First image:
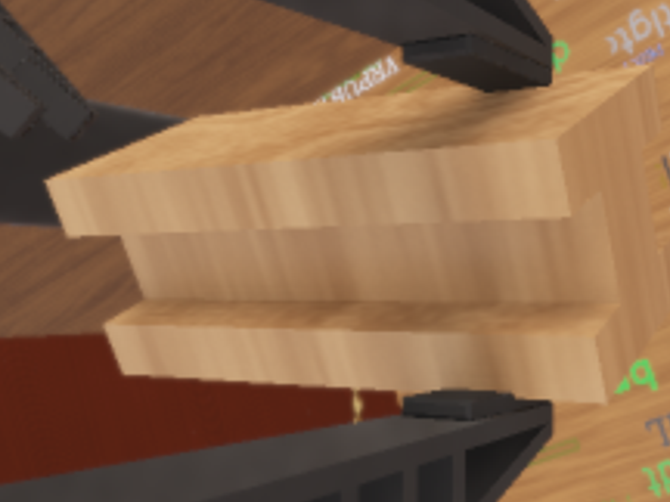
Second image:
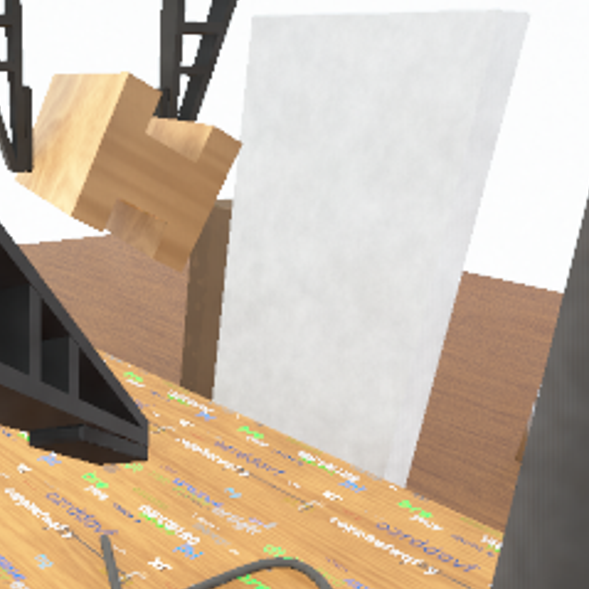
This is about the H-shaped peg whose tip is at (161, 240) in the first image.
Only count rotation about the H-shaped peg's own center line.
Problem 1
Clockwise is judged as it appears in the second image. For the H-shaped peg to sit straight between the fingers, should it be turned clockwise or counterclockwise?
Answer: Counterclockwise
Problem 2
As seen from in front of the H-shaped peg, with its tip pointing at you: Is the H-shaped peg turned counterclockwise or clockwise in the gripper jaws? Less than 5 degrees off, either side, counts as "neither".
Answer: Clockwise
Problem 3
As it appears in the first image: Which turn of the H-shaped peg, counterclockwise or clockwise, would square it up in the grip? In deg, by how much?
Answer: Clockwise, 25 degrees
